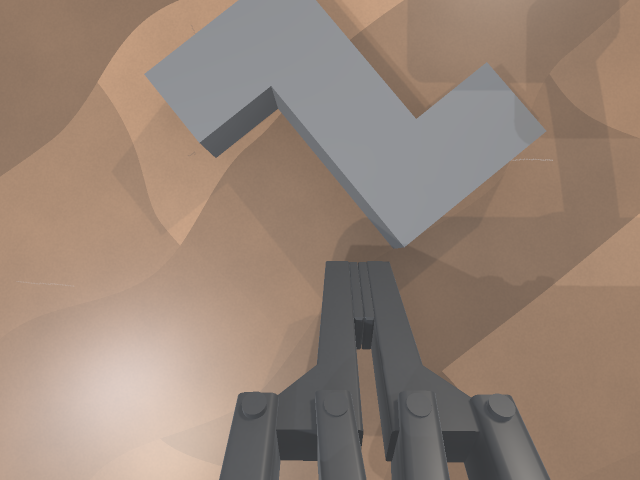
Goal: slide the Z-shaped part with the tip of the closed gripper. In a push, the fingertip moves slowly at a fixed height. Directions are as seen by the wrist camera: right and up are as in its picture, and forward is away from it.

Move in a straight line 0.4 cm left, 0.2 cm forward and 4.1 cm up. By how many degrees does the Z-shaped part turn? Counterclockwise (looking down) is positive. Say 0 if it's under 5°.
19

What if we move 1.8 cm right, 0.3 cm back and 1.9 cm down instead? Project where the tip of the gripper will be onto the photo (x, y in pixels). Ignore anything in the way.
[418, 343]
